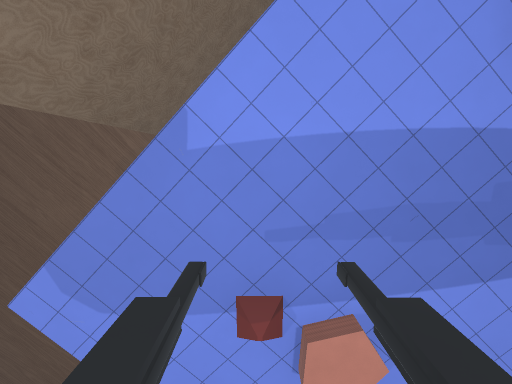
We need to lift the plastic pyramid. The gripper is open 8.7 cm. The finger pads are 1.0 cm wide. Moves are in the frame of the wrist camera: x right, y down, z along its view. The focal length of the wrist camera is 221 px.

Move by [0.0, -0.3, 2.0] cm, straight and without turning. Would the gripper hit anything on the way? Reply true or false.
false

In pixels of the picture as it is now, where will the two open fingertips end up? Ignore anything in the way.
[212, 254] and [327, 254]
